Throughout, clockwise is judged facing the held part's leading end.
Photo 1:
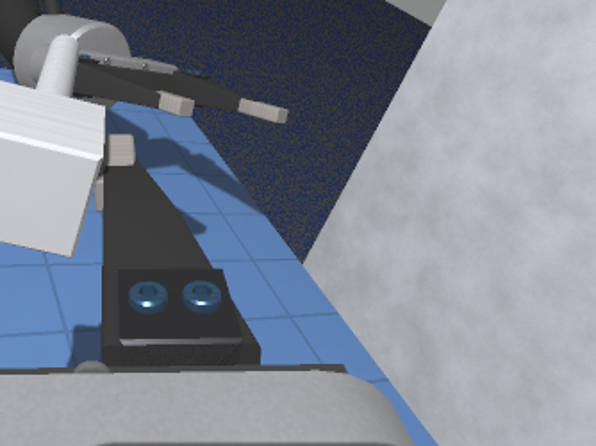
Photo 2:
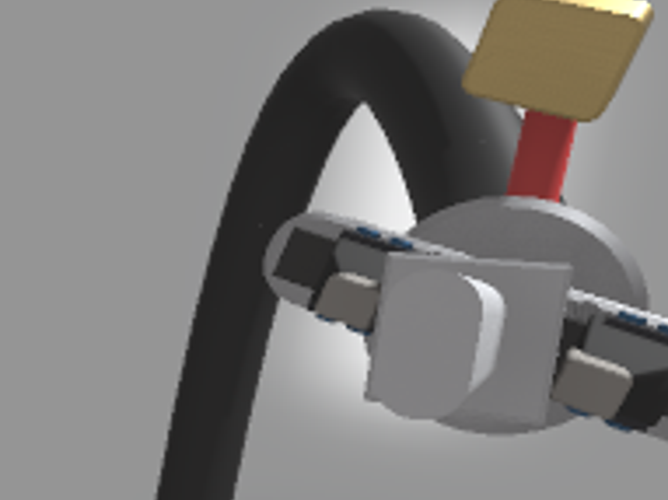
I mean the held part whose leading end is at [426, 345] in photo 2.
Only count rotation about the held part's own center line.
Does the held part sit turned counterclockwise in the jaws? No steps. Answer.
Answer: Yes
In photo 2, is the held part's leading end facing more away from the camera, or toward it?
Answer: Toward
